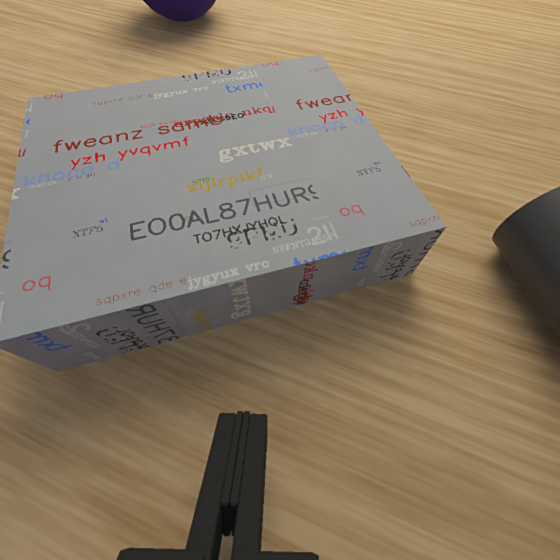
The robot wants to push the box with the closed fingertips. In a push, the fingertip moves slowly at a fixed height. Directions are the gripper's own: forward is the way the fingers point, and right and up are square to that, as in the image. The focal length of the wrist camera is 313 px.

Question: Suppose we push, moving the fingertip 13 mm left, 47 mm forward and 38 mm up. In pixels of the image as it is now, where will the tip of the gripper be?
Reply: (224, 256)

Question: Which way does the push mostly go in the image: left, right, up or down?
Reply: up

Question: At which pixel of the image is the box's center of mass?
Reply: (214, 183)

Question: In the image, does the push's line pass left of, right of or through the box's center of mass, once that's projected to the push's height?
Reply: Through it

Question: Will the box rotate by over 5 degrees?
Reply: No
